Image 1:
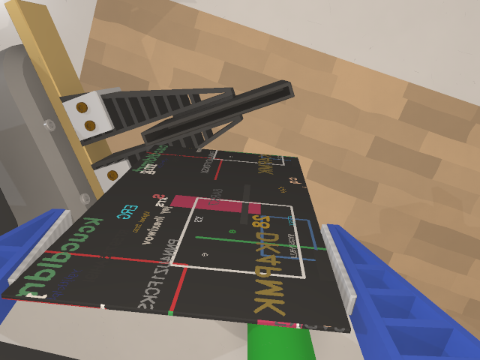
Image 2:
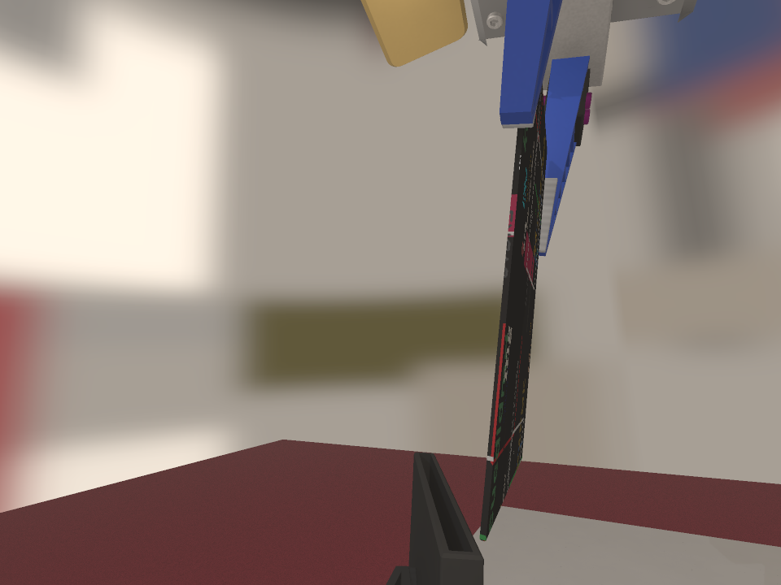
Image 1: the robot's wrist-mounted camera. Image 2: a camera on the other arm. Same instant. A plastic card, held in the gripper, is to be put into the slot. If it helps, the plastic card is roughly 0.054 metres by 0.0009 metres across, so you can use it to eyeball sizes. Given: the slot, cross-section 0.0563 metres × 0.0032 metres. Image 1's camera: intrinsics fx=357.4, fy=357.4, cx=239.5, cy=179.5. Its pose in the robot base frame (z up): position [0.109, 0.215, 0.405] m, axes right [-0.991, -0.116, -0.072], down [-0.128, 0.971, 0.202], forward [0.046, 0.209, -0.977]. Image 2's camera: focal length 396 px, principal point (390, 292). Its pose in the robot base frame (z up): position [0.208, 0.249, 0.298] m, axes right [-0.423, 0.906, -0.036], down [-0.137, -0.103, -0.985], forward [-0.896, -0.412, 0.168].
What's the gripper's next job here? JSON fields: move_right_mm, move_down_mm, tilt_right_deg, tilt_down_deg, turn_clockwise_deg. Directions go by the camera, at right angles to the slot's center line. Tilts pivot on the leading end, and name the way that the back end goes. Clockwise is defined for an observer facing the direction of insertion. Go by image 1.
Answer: {"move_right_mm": -3.6, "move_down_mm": -13.5, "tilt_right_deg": 1, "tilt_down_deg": -5, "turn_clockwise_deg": -23}
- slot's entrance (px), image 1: (215, 115)
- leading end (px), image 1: (225, 151)
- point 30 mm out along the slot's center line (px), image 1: (204, 127)
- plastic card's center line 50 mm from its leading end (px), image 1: (207, 210)
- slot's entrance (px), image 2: (436, 485)
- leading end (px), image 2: (507, 487)
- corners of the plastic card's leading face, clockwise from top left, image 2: (517, 459), (521, 460), (487, 538), (481, 536)
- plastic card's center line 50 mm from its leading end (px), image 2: (527, 244)
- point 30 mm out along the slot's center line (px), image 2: (441, 336)
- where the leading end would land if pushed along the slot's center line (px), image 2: (507, 491)
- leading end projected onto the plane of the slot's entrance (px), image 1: (226, 151)
